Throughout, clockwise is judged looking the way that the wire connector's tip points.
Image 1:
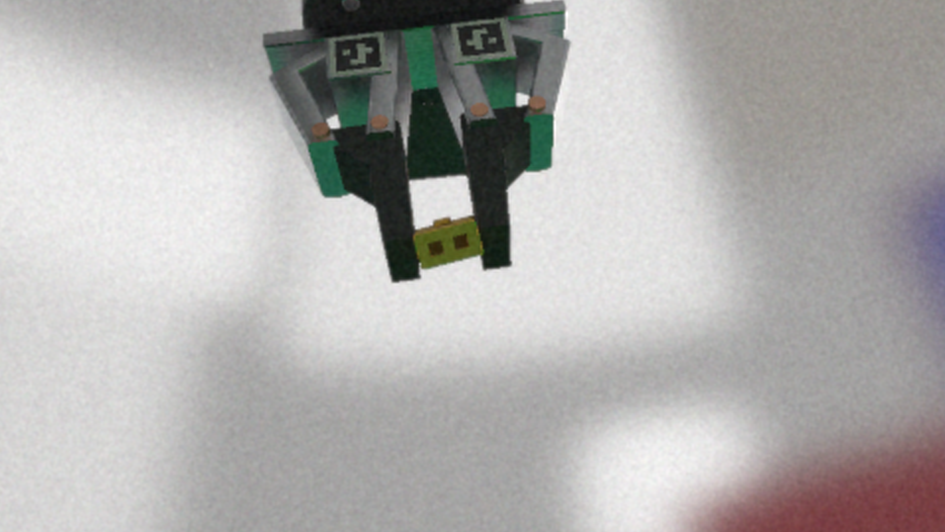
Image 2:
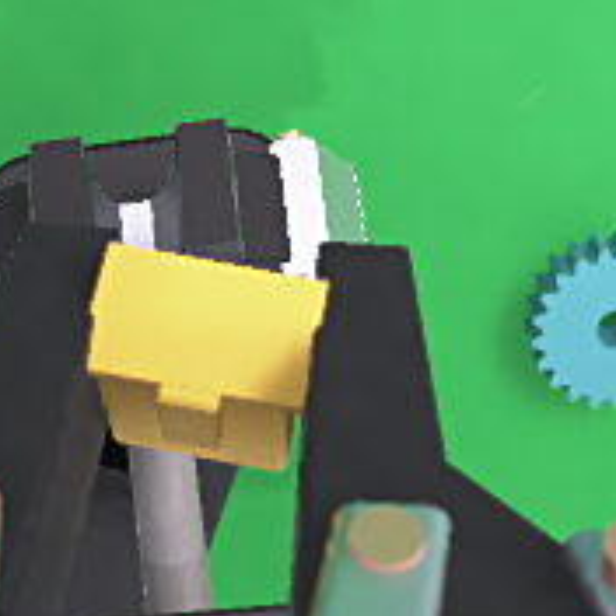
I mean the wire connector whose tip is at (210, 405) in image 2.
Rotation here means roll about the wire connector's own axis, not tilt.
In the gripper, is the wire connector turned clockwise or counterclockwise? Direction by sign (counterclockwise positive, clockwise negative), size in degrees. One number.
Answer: -7
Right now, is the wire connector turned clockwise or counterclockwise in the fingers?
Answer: clockwise
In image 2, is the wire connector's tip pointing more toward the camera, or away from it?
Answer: away
